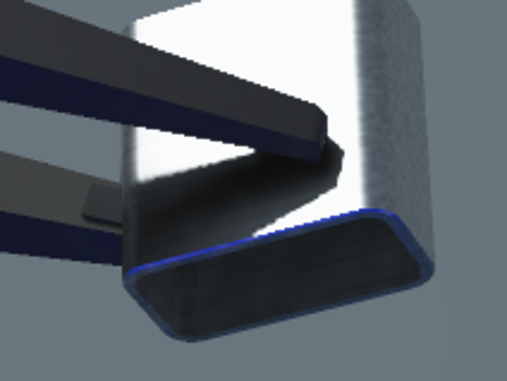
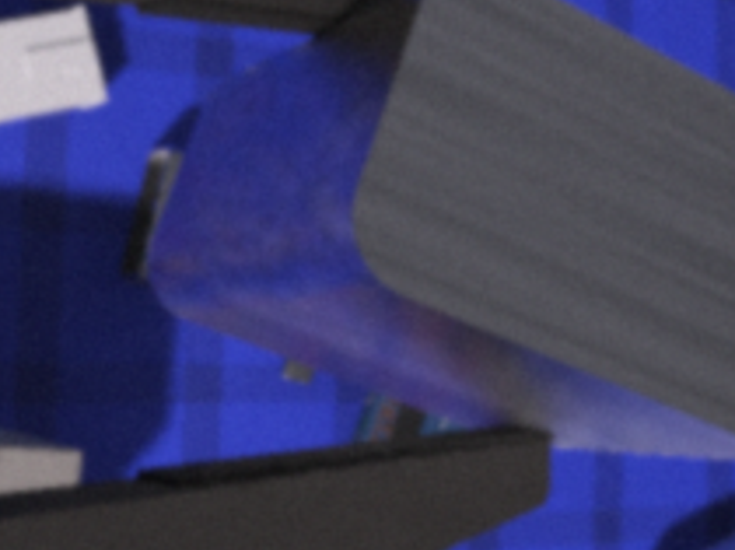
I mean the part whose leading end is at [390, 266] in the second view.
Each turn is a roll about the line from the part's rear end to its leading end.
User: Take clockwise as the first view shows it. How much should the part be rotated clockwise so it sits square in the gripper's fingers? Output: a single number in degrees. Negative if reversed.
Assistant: +22
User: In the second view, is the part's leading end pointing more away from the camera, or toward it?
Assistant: Away
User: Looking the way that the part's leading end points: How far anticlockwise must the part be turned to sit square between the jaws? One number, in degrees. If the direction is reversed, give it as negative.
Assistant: +22
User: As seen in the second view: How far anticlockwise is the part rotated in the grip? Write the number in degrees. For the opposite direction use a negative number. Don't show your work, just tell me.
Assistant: -22
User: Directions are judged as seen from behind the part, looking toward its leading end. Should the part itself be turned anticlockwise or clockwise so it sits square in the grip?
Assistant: Anticlockwise
